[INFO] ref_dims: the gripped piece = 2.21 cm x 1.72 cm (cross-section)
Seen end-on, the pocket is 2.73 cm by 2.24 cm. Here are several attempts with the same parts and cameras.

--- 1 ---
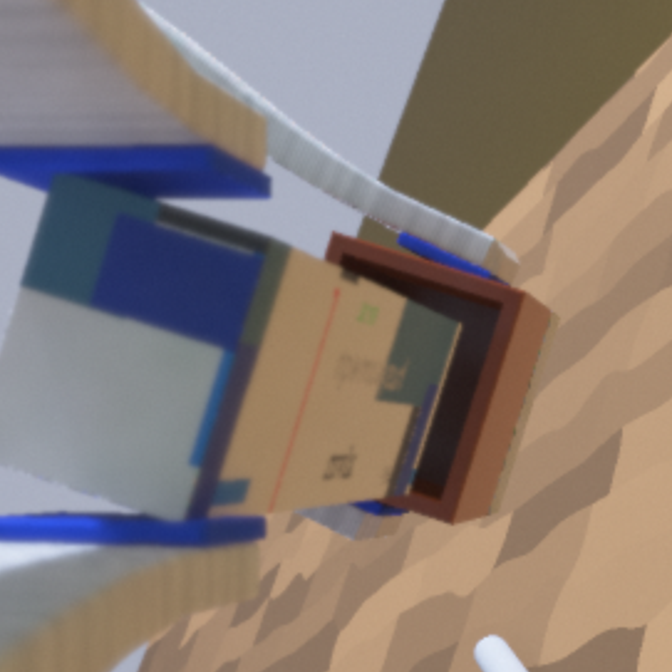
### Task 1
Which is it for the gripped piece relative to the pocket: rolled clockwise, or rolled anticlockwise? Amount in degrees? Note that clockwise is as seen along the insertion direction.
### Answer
0°
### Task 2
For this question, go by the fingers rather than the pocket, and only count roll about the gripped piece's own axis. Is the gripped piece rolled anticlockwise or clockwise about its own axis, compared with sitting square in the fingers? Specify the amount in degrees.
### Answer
17° clockwise
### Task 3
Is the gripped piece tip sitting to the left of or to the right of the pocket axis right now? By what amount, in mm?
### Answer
0.6 mm left
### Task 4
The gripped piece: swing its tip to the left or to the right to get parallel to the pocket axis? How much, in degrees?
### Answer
0°
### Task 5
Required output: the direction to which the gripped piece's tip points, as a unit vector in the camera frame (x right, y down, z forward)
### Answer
[0.10, -0.01, 0.99]
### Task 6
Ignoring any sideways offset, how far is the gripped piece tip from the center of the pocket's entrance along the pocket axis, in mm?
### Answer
Can't tell exactly from nearly end-on: probably 0 to 19 mm. A look from the side would settle it.

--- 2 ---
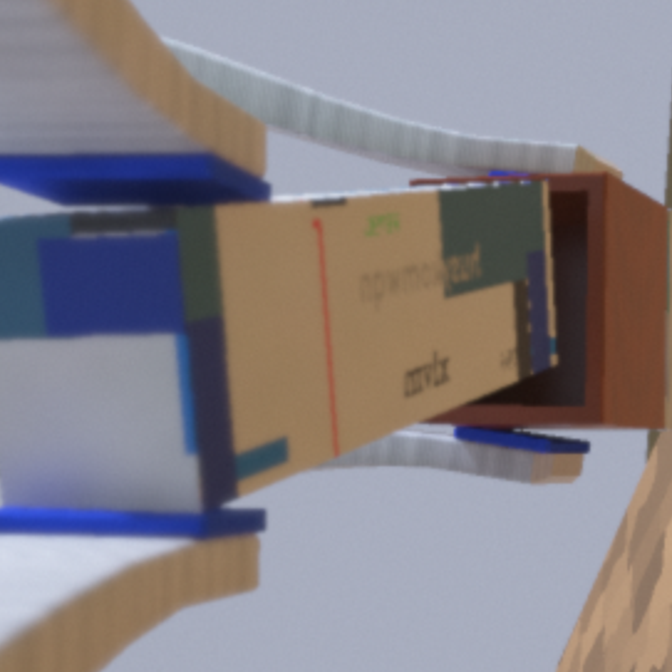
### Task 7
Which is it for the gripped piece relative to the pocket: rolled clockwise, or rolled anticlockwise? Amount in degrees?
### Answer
1° anticlockwise
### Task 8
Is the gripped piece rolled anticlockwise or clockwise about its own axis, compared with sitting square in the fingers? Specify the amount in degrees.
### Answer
1° anticlockwise
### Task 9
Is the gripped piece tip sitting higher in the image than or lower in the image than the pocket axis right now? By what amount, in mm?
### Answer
2.3 mm higher
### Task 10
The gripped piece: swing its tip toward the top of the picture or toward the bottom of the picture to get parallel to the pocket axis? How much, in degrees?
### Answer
10° down
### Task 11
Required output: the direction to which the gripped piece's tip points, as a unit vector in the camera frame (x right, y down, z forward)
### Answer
[0.30, -0.18, 0.94]
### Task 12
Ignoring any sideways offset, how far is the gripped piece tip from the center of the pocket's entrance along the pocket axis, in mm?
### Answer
10.2 mm

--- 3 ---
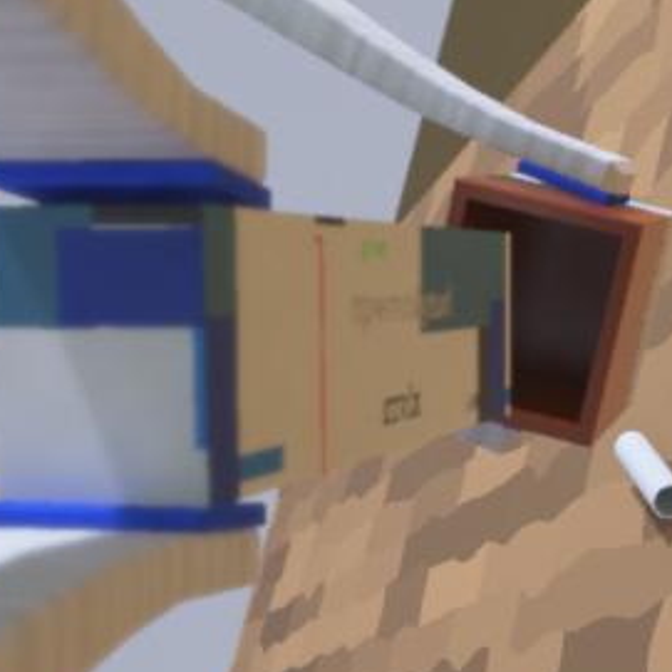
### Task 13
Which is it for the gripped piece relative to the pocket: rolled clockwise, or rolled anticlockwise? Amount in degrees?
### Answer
14° anticlockwise
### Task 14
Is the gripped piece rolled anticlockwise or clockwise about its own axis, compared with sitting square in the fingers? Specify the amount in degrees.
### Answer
1° clockwise
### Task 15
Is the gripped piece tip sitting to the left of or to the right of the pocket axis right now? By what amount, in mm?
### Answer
4.9 mm left
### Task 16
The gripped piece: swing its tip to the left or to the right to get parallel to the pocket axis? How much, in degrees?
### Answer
3° left
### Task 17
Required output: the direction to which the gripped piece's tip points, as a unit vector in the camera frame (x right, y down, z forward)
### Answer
[0.22, -0.11, 0.97]
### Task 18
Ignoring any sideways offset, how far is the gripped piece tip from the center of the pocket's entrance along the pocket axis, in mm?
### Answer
Can't tell exactly from nearly end-on: probably 11 to 36 mm. A look from the side would settle it.

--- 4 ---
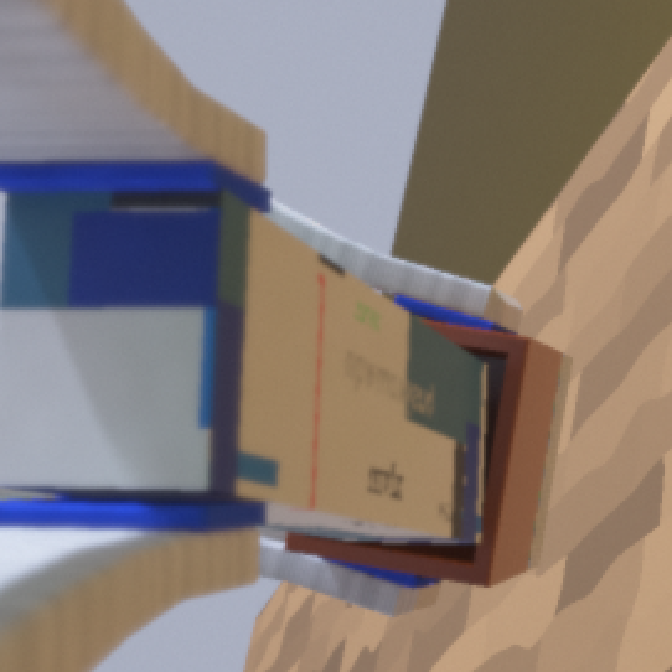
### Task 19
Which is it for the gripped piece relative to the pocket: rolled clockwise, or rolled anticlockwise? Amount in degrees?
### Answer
8° anticlockwise
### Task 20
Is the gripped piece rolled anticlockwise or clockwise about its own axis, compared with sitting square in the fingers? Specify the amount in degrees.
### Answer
0°
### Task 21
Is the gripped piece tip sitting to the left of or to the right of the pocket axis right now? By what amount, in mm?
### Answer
2.2 mm right
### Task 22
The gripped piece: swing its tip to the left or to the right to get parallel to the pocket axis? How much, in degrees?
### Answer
3° left
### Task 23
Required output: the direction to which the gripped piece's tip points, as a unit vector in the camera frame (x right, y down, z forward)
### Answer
[0.18, 0.09, 0.98]
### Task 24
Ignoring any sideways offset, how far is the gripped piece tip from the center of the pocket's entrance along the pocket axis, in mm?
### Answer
Can't tell exactly from nearly end-on: probably 0 to 12 mm. A look from the side would settle it.

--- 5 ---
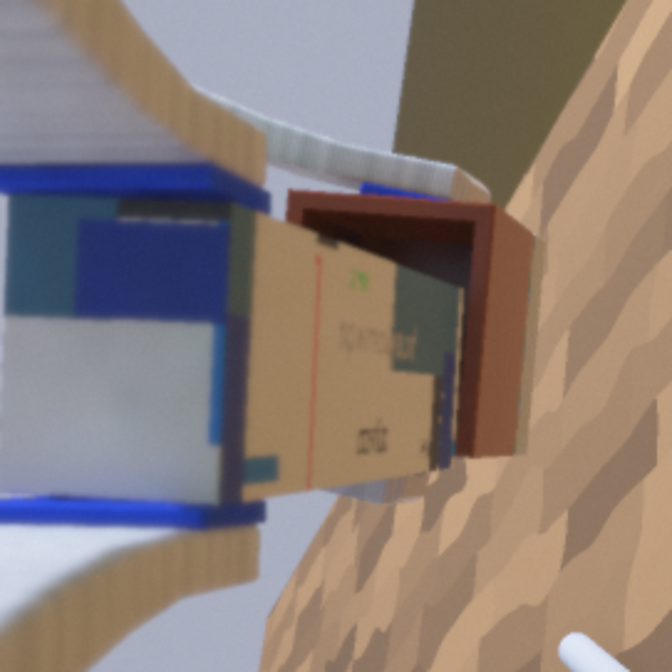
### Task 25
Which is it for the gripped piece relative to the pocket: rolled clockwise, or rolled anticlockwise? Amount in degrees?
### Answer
2° anticlockwise
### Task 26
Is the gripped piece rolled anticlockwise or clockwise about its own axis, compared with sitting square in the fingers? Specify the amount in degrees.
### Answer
2° clockwise
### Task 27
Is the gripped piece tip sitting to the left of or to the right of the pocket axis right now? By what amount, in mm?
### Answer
2.0 mm right
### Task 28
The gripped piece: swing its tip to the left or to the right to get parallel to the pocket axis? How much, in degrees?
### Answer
0°
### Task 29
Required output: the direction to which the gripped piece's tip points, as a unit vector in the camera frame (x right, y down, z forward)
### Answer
[0.14, -0.03, 0.99]
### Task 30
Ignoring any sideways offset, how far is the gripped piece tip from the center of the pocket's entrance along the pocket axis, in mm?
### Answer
Can't tell exactly from nearly end-on: probably 0 to 11 mm. A look from the side would settle it.

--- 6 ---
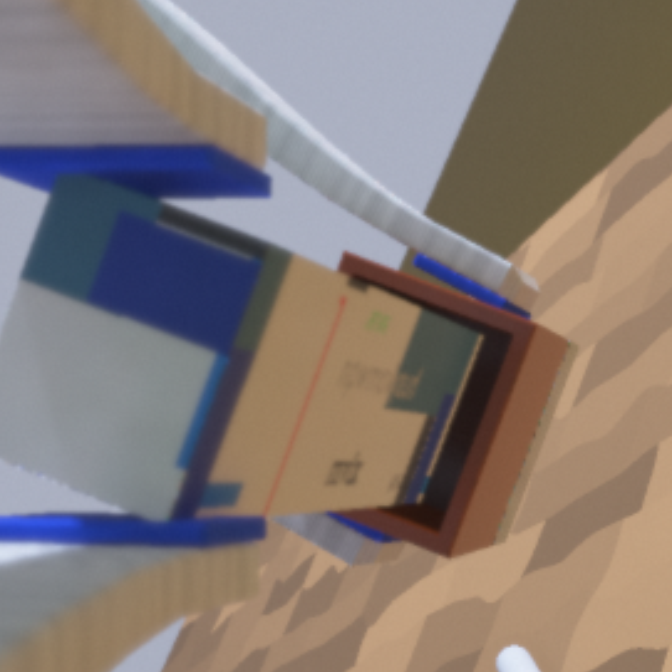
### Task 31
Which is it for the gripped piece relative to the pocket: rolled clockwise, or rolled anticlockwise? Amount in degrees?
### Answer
0°
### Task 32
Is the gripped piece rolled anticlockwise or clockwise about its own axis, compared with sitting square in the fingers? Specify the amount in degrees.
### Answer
20° clockwise
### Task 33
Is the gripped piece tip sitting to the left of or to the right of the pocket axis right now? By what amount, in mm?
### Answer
0.2 mm right
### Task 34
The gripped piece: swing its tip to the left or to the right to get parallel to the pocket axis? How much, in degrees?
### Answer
0°
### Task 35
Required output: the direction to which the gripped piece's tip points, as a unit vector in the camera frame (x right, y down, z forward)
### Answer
[0.13, 0.00, 0.99]
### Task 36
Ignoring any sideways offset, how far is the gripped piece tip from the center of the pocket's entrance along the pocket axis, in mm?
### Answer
Can't tell exactly from nearly end-on: probably 0 to 13 mm. A look from the side would settle it.
